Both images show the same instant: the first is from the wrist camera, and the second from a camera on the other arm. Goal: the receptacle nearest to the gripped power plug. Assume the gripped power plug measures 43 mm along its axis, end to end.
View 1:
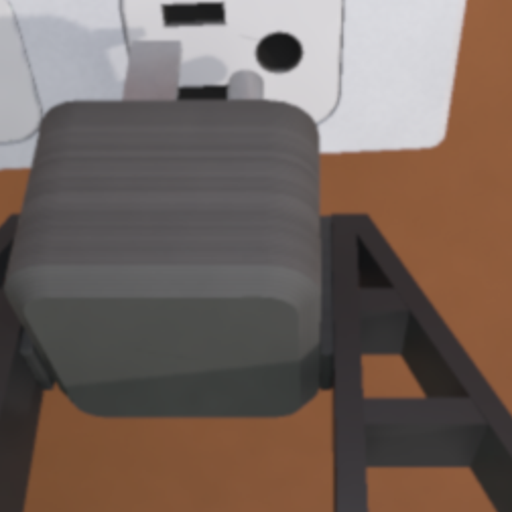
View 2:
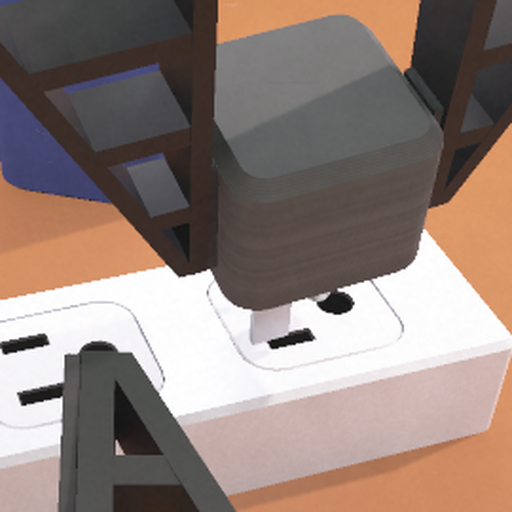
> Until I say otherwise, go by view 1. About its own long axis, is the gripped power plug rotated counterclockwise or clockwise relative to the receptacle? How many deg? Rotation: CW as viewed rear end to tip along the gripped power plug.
Counterclockwise, 1°

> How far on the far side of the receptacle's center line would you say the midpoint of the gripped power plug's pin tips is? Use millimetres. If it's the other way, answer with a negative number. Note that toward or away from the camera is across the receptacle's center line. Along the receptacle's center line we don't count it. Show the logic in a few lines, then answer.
View 1: tip at (202, 80), receptacle at (236, 55)
View 2: tip at (282, 302), receptacle at (303, 309)
Let g be the gap along the axis, d the offset away from view 1's camera, and s the offset to the right in view 1
s ≈ -4.6 mm
In view 1 it looks 3.2 mm out along the axis: 0.54 g + 0.84 d + 0.03 s = 3.2
In view 2 it looks 0.8 mm out along the axis: 0.78 g - 0.57 d + 0.26 s = 0.8
Solving: g = 3.7 mm, d = 1.6 mm
So: +1.6

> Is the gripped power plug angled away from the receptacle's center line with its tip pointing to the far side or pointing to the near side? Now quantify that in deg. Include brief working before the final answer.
If it were straight, the gripped power plug would be seen about 35° from end-on
It's seen about 44° from end-on
Its rear end leans 44 - 35 = 9° to the far side, so its tip points to the near side
So: Near side, 9°

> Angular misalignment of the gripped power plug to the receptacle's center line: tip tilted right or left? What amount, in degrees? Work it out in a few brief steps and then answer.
Tip at (202, 80)
30 mm back along its center line: (185, 263)
If it were straight, that would be at (203, 237)
The difference has a component of 19.5 px left
At about 8.88 px/mm, that's 19.5 / 8.88 = 2.2 mm
Its rear end leans asin(2.2 / 30) = 4° that way, so its tip points right
So: Right, 4°

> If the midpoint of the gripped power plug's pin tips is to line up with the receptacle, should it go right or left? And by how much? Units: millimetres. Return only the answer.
Right, 4.6 mm

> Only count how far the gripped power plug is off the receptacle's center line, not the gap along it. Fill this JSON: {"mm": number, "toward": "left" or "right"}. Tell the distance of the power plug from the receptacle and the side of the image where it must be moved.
{"mm": 4.6, "toward": "right"}
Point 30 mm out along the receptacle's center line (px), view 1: (243, 204)
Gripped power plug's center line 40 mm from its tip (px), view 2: (302, 110)
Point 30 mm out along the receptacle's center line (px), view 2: (322, 155)
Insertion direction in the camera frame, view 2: [0.01, 0.68, 0.74]
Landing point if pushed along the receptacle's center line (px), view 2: (280, 319)
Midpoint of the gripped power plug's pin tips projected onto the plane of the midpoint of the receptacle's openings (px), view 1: (202, 64)
